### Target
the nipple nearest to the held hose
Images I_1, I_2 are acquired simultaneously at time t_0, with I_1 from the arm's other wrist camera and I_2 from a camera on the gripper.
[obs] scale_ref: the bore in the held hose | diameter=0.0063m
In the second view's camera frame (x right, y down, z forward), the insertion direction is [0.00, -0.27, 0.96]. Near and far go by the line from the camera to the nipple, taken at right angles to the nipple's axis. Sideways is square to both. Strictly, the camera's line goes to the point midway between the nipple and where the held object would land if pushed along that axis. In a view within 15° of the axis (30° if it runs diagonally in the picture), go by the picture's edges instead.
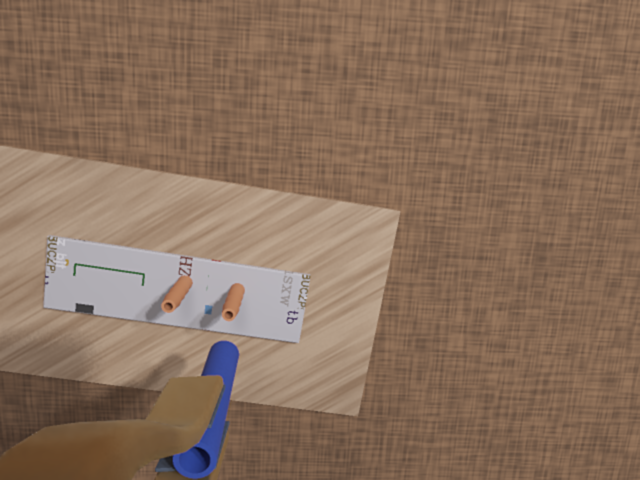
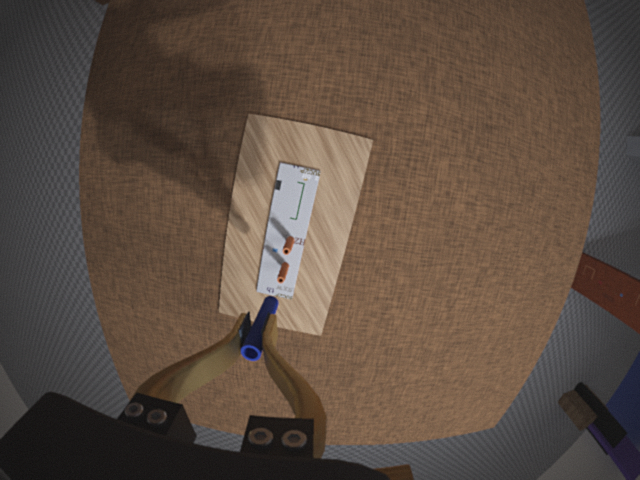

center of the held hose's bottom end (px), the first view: (224, 353)
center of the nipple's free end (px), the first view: (228, 315)
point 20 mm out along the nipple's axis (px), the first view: (220, 339)
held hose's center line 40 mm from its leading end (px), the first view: (199, 442)
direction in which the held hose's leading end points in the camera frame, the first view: [-0.05, -0.25, 0.97]
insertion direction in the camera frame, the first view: [-0.05, -0.22, 0.97]
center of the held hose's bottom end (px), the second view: (271, 302)
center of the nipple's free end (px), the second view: (280, 280)
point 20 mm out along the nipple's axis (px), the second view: (275, 294)
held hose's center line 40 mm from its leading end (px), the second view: (253, 345)
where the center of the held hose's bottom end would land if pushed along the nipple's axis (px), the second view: (277, 282)
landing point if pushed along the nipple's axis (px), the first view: (234, 319)
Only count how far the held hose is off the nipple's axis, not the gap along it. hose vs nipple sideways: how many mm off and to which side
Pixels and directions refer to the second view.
1 mm, left
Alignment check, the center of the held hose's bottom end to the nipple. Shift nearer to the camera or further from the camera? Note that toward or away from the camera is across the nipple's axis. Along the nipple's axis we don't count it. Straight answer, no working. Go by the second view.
nearer
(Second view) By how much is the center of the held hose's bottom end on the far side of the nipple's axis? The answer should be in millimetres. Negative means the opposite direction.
2
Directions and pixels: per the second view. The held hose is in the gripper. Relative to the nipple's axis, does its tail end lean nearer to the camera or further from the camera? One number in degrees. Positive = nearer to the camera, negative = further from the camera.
-1
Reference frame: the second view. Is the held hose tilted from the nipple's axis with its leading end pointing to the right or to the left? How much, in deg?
right, 2°
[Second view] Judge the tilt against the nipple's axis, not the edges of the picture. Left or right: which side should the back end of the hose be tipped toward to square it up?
Right
